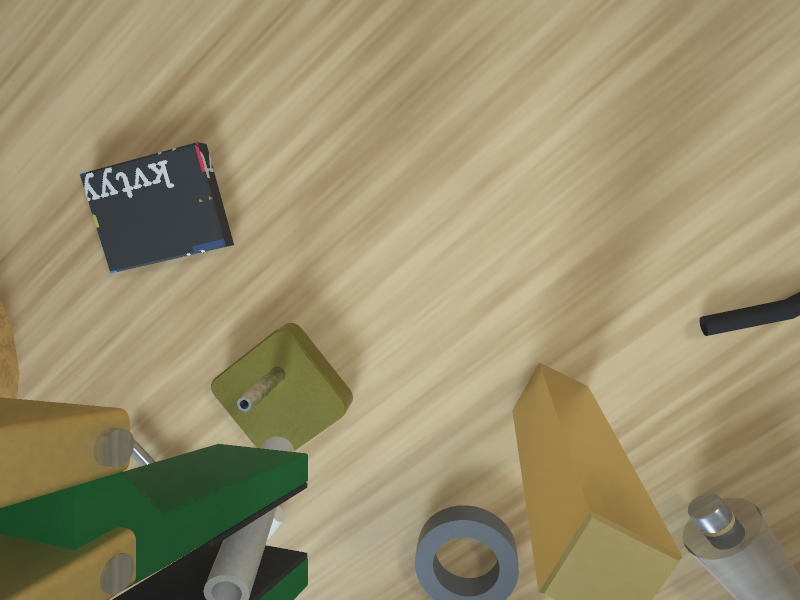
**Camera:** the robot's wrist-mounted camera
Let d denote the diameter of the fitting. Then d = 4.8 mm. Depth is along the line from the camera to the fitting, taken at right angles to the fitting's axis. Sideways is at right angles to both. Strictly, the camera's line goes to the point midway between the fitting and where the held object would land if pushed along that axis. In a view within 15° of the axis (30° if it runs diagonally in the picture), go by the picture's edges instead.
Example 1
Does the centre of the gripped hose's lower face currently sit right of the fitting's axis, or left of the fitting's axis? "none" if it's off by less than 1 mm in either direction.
Right
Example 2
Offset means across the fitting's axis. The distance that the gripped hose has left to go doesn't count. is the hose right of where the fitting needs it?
yes
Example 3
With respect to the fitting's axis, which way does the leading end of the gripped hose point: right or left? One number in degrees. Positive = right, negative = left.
-12
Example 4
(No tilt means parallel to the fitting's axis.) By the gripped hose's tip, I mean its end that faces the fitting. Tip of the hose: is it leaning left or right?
Left.
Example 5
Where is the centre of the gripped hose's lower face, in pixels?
(277, 449)
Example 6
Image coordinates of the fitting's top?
(244, 404)
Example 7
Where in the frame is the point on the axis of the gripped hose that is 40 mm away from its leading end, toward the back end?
(229, 584)
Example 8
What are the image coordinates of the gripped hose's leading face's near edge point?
(288, 439)
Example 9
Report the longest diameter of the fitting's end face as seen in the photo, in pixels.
15 px
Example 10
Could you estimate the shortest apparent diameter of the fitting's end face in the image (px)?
13 px
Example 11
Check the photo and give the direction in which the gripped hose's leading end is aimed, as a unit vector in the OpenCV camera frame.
[0.00, -0.33, 0.94]
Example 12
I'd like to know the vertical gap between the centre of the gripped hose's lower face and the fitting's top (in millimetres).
5 mm
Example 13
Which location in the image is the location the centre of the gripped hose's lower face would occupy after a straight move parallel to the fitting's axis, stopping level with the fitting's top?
(284, 441)
